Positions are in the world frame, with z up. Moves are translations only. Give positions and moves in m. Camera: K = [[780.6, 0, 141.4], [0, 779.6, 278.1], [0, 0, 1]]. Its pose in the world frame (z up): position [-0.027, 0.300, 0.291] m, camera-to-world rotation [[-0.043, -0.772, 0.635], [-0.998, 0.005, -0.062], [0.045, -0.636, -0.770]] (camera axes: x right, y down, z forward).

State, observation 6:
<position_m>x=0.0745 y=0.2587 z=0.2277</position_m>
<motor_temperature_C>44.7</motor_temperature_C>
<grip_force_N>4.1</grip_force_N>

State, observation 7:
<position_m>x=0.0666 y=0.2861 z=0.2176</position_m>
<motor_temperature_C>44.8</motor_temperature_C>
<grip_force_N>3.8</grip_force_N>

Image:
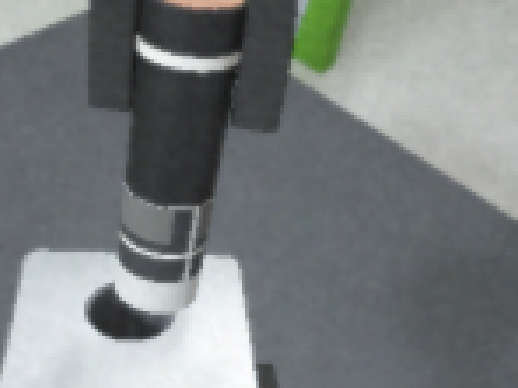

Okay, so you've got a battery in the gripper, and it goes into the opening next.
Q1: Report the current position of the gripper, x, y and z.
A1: x=0.0666 y=0.2861 z=0.2176
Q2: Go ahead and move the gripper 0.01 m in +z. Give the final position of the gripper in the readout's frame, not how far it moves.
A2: x=0.0666 y=0.2861 z=0.2276
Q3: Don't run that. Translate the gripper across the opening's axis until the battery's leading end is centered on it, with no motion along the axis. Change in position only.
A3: x=0.0004 y=0.0044 z=-0.0001
